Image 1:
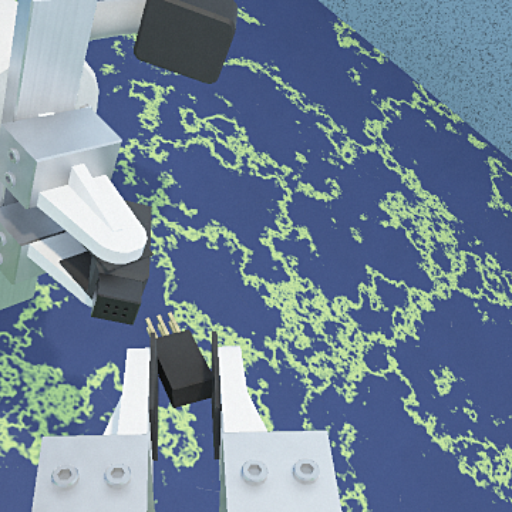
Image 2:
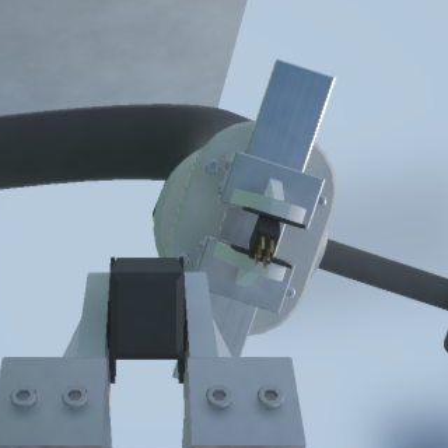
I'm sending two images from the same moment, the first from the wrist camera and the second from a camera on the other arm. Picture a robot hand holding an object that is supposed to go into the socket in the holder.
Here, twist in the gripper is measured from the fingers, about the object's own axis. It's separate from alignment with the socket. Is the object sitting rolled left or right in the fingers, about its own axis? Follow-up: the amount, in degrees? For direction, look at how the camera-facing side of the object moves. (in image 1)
0.6° left
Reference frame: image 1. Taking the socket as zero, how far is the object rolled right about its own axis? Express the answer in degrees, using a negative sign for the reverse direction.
-17.7
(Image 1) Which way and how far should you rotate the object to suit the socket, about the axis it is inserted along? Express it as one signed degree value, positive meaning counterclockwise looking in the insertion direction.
-17.7°
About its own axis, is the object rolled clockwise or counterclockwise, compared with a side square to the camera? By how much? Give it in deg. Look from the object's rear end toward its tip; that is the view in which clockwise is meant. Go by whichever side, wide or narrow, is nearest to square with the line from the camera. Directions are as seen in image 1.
15.7° clockwise
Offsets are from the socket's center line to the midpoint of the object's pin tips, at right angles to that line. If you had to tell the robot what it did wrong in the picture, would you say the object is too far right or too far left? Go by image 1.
I'd say it's too far right.
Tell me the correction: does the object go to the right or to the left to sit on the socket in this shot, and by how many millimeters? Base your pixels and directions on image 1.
To the left, 10 millimeters
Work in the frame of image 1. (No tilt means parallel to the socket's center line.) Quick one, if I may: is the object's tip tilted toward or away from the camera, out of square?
Away
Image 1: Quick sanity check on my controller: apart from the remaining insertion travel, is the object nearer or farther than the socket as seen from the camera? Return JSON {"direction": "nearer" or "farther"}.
{"direction": "nearer"}
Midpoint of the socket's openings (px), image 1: x=115, y=310
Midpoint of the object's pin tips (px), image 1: x=158, y=320
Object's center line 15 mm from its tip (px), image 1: x=181, y=368
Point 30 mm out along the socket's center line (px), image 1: x=109, y=398
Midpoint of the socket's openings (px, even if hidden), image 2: x=147, y=287
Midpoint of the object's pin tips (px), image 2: x=263, y=257
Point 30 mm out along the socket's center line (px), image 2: x=147, y=273
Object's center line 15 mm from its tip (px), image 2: x=264, y=238
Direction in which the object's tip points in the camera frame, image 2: [-0.15, 0.39, -0.91]
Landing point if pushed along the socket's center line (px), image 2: x=285, y=268
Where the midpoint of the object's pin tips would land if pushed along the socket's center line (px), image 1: x=161, y=229
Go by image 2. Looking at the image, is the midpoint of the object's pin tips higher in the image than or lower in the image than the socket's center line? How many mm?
4 mm higher
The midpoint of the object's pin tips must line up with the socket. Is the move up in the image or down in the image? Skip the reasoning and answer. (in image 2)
Down
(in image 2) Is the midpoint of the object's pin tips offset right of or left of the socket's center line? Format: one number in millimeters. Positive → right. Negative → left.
31
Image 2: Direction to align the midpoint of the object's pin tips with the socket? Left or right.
Left
